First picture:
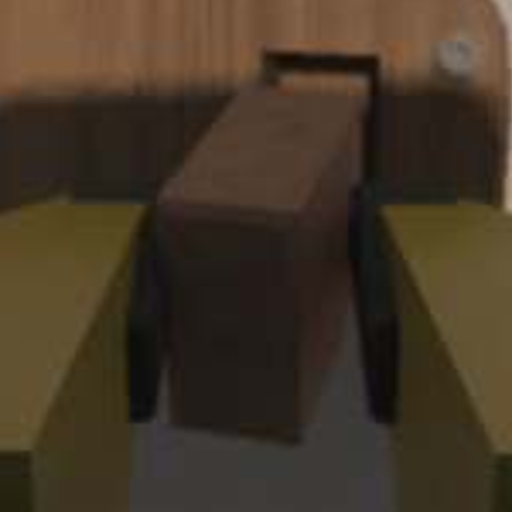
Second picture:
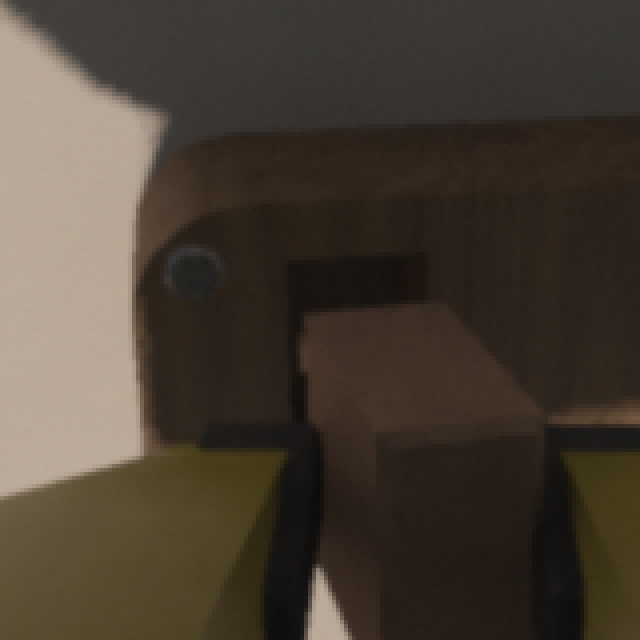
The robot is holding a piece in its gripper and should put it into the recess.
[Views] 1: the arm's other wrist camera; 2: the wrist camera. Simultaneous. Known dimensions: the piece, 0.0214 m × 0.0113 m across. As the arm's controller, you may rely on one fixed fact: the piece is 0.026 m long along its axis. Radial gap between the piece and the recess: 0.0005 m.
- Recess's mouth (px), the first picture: [318, 157]
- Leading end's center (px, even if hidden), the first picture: [304, 190]
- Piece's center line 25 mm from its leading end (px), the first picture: [232, 322]
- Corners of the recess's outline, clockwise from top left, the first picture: [261, 49], [381, 55], [373, 261], [259, 253]
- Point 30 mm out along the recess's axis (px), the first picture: [272, 271]
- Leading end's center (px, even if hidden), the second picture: [375, 428]
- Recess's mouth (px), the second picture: [359, 373]
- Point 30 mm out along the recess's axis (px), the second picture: [412, 561]
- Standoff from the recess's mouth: 10.1 mm
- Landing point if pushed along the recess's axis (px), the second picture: [359, 373]
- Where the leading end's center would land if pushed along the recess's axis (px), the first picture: [318, 157]
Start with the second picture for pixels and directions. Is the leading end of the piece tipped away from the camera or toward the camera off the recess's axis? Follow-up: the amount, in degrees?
Away, 4°
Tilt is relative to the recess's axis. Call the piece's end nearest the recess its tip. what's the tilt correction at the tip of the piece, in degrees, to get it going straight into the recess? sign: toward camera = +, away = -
+4°
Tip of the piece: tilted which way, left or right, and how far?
7° to the left
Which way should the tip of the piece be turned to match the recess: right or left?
Right
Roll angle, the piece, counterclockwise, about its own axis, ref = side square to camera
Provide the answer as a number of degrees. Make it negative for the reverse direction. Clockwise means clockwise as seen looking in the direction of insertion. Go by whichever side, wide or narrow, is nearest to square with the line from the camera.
-27
